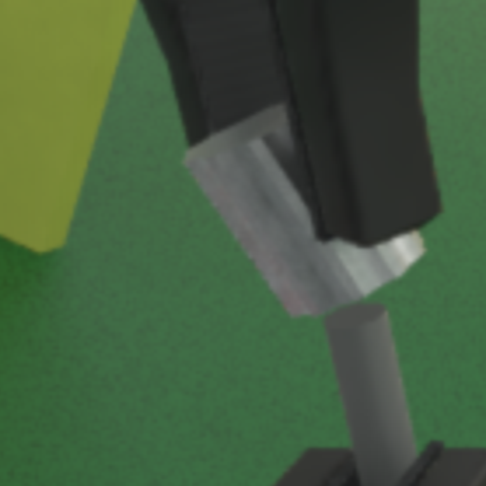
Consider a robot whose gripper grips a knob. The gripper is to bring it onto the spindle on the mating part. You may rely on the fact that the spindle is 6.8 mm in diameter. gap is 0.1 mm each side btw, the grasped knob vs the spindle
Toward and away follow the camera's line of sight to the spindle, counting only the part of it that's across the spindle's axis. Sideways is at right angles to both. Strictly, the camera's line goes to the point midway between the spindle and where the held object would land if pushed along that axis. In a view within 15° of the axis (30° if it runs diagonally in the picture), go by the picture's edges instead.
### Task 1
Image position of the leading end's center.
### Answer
[358, 277]
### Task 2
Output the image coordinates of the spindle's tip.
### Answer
[355, 314]
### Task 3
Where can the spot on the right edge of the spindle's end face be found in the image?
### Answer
[386, 307]
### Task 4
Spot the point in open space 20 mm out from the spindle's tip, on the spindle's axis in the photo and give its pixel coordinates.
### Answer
[321, 164]
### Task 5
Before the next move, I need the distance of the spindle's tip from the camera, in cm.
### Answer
17.8 cm
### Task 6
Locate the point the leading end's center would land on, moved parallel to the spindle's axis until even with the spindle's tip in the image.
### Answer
[362, 296]
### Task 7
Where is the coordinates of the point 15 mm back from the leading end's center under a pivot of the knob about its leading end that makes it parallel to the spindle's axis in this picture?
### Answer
[334, 167]
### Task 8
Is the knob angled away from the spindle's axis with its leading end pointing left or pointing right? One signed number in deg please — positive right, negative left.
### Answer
17
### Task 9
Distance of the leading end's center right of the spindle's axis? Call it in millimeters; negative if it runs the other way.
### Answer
1
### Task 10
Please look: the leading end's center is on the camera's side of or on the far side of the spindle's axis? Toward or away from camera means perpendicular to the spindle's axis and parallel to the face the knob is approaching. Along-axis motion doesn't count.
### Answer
far side
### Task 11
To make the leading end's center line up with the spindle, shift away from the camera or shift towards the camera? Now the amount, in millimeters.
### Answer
5 mm towards
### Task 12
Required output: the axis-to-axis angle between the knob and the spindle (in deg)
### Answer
18
